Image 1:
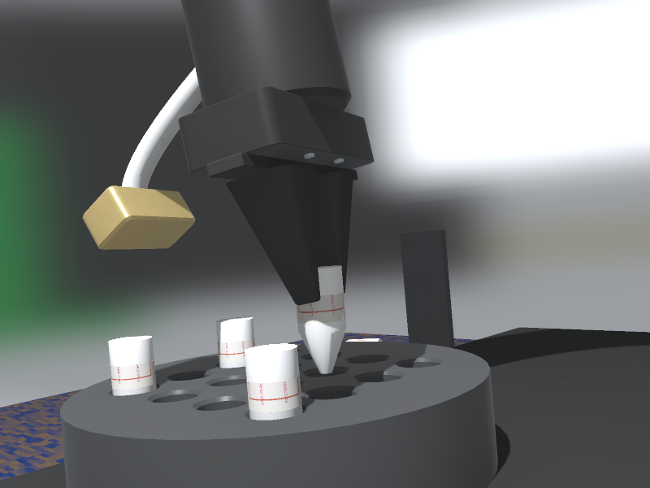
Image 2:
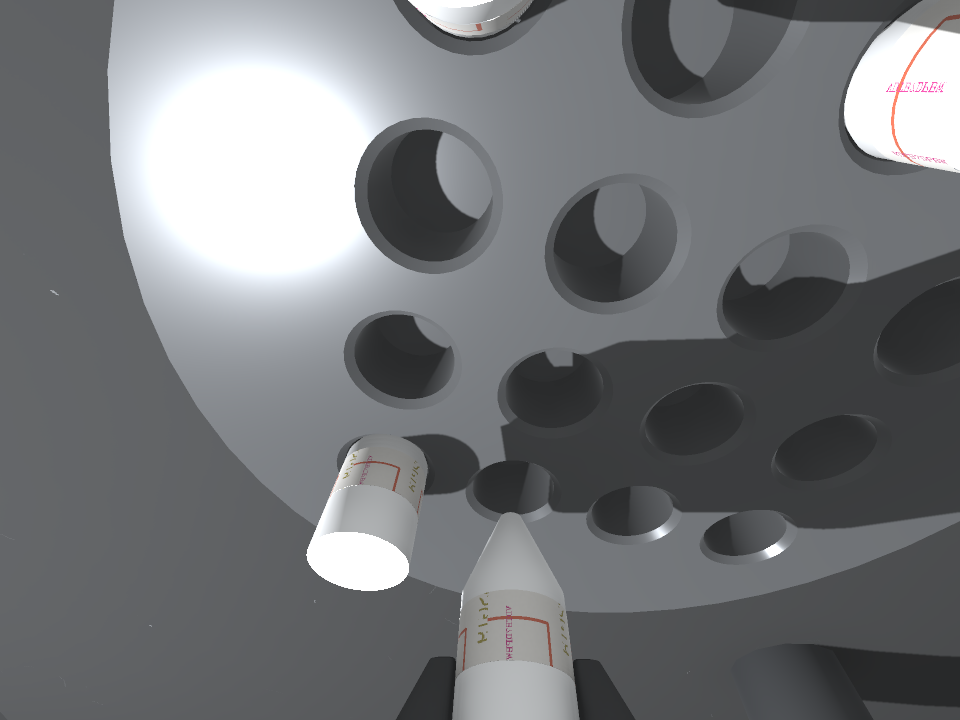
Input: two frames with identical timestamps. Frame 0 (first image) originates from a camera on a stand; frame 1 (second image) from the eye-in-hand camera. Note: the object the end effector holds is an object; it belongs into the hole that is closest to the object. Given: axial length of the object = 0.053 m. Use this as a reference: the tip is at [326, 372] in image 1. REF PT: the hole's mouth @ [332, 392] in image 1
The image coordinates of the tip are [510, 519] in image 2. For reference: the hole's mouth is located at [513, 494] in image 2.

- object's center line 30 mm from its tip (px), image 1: [321, 312]
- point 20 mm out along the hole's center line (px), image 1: [328, 352]
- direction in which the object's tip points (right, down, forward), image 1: [0.08, 1.00, 0.01]
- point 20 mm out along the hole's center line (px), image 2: [515, 555]
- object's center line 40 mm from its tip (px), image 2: [514, 690]
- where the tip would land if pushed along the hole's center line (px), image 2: [510, 490]
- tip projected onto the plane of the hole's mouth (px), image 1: [327, 392]
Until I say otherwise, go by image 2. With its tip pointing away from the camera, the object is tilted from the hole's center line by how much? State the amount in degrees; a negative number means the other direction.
0
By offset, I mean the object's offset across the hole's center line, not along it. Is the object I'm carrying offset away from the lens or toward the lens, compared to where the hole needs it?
It's offset toward the lens.
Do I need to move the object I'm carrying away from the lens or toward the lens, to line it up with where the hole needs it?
I need to move it away from the lens.
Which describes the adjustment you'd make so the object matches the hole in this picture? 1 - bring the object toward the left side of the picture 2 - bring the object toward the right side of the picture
2
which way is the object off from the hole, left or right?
left
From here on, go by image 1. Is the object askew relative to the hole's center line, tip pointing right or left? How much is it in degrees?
0 degrees
